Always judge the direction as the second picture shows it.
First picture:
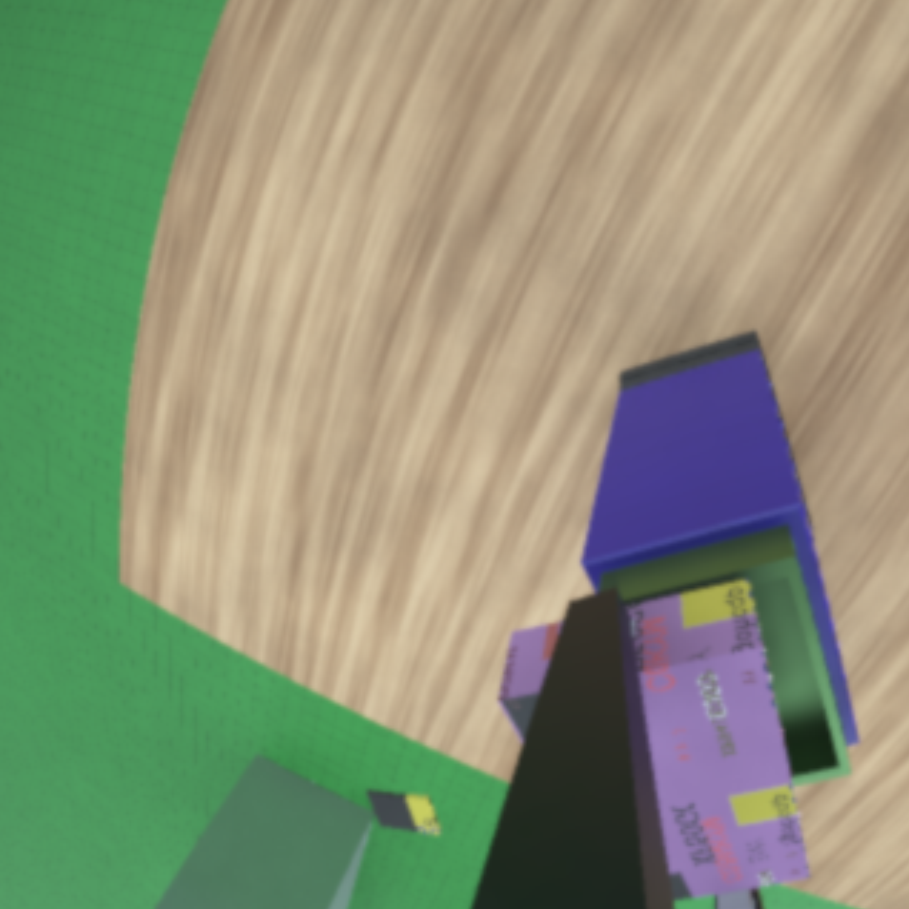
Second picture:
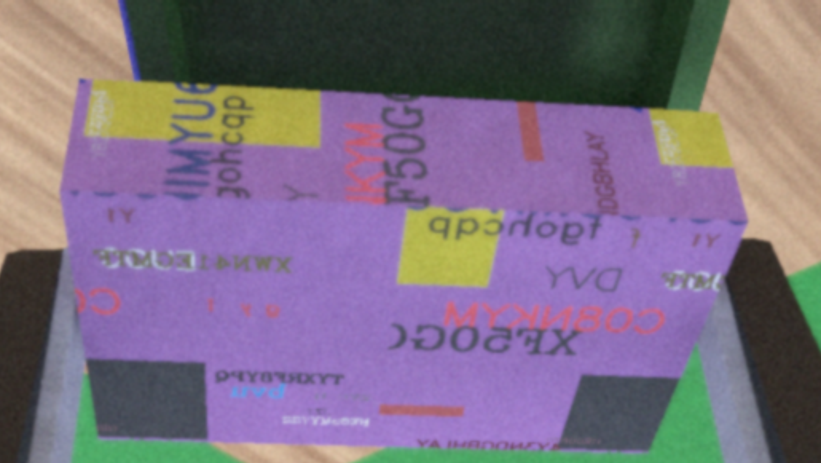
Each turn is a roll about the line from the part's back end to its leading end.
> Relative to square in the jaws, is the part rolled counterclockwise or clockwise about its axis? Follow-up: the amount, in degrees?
Clockwise, 5°
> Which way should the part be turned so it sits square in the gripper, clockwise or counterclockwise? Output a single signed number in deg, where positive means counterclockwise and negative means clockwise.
+5
